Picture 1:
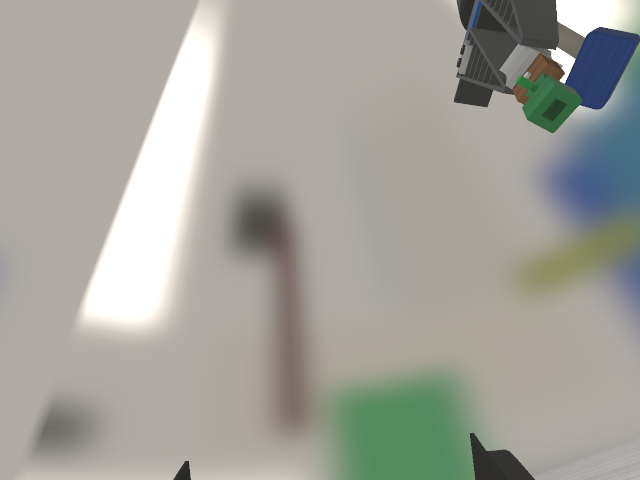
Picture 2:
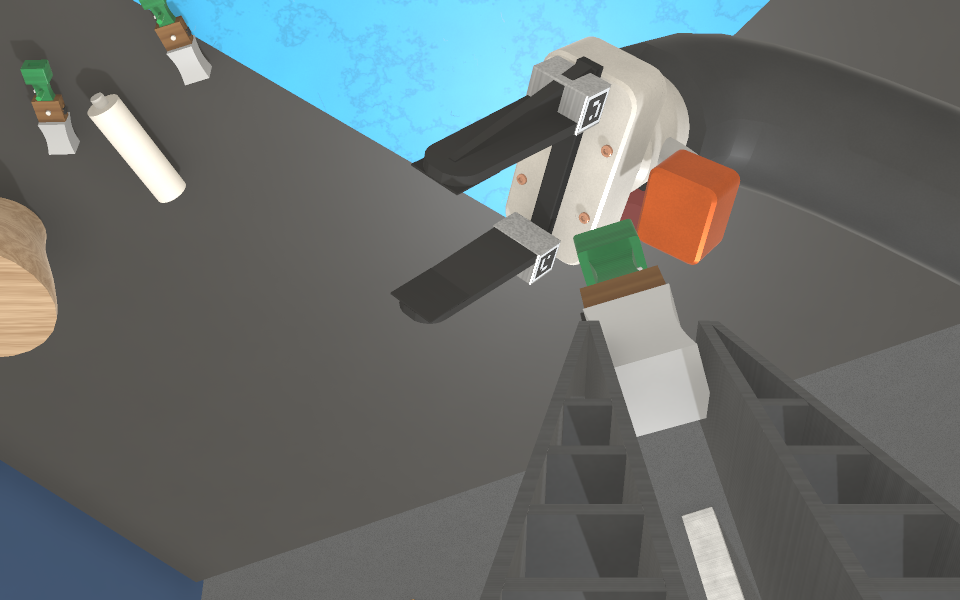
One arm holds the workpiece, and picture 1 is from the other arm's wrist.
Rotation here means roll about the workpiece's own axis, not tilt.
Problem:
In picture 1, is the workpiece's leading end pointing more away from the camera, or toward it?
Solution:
Toward

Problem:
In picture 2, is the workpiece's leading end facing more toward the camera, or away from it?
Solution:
Away

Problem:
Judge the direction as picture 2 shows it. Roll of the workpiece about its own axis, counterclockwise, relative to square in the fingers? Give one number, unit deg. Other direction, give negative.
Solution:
+19

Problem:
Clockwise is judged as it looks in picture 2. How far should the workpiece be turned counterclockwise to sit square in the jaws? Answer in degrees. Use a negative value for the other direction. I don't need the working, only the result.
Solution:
-19

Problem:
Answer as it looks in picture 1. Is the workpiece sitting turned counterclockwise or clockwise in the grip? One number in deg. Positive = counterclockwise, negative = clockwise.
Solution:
-19
